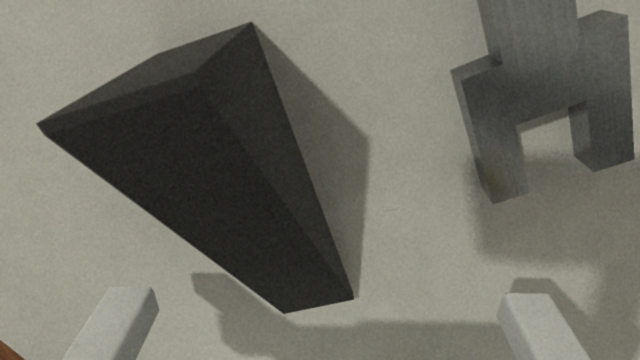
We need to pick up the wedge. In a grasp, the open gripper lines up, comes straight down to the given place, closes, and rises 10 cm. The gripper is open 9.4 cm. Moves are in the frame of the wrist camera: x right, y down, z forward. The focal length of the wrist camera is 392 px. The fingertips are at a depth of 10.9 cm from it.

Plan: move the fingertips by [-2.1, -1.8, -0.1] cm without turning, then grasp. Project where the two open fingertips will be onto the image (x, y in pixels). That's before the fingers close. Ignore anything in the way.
[80, 231] and [421, 235]

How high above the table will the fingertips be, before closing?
1.4 cm

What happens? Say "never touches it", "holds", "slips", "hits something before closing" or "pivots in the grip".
holds

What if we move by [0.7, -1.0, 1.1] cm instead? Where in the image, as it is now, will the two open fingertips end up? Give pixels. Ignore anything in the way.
[195, 253] and [504, 257]

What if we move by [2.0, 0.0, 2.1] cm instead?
[244, 277] and [529, 282]

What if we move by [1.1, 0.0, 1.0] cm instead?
[209, 286] and [520, 291]

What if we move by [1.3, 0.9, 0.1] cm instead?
[204, 328] and [541, 334]
